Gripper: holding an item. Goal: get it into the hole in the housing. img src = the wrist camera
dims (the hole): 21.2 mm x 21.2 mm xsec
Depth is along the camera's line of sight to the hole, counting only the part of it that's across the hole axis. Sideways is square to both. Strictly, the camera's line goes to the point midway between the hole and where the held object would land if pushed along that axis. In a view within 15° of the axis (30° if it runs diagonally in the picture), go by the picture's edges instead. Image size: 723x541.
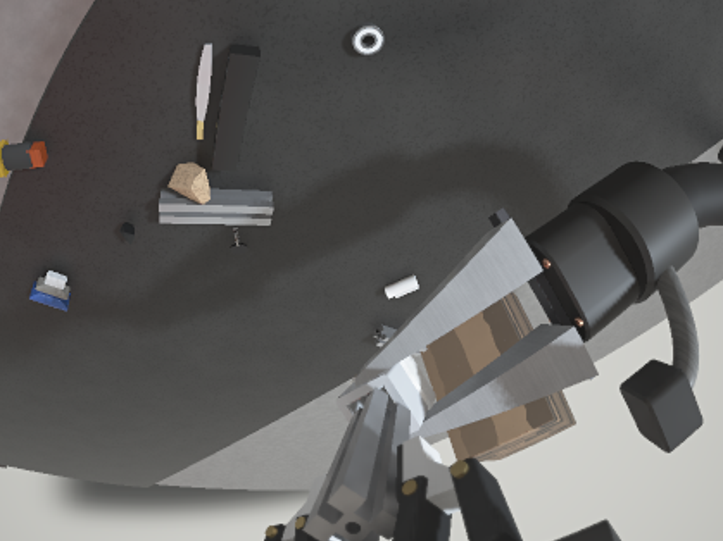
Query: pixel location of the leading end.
(380, 414)
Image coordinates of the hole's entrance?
(376, 414)
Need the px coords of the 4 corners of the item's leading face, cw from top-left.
(375, 386), (410, 410), (385, 441), (351, 418)
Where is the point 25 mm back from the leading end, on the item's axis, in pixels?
(375, 435)
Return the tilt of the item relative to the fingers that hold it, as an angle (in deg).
27
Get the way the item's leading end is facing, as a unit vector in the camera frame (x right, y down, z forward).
[0.10, -0.07, 0.99]
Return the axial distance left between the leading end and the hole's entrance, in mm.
3
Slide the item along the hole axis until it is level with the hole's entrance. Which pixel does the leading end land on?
(382, 411)
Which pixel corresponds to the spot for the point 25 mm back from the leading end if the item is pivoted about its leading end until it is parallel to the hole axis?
(363, 440)
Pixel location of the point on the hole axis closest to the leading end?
(374, 417)
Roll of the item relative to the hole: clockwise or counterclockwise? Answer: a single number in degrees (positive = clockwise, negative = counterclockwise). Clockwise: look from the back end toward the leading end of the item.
-22
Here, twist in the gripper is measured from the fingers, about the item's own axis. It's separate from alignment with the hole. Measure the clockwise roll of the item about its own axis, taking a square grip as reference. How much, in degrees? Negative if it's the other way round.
-22
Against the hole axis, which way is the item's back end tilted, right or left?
right
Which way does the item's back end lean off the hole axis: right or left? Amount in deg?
7° right
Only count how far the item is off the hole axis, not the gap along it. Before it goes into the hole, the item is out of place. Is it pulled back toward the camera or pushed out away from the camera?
Pulled back
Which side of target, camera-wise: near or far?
Near.
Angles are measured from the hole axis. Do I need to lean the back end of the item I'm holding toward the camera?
No.
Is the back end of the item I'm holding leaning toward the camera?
Yes.
